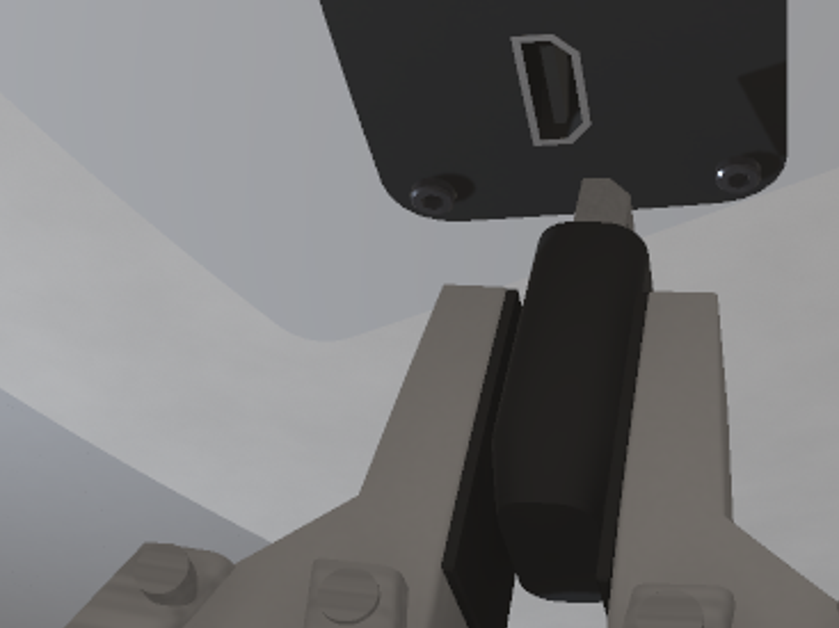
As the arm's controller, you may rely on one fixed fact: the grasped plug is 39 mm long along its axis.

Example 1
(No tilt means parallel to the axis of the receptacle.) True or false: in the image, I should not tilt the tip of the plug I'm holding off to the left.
False

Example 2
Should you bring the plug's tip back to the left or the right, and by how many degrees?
The left, 9°

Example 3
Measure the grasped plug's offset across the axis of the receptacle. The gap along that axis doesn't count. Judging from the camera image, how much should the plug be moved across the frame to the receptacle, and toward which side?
6.1 mm toward the left

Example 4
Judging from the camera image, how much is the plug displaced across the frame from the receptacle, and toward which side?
6.1 mm toward the right

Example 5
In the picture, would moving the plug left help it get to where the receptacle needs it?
Yes

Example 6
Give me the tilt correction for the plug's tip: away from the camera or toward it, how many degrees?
Toward the camera, 8°

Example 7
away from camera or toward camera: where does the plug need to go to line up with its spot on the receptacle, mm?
toward camera, 9.7 mm
